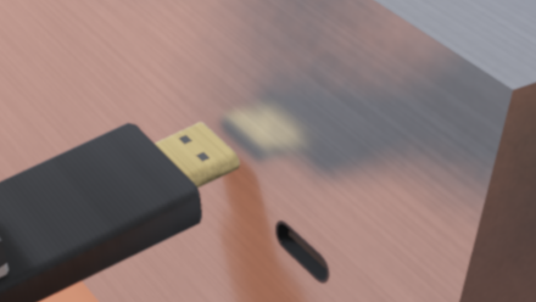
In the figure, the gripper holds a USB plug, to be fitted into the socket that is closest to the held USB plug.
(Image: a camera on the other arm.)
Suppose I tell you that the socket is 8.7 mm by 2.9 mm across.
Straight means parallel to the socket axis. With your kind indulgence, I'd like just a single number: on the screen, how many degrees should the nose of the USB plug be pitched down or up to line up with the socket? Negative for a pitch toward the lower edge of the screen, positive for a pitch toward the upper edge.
-7°

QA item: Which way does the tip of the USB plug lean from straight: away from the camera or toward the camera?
The tip leans 8° toward the camera.

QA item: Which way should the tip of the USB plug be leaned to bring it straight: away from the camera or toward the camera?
The tip should be leaned 8° away from the camera.

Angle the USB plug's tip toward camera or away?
away

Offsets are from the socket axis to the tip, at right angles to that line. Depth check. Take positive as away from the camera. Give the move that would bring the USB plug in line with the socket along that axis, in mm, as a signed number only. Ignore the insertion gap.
-6

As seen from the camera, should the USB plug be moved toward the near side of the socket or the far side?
near

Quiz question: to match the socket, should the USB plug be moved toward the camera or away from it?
Toward it

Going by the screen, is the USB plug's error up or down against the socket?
The error is up on the screen.
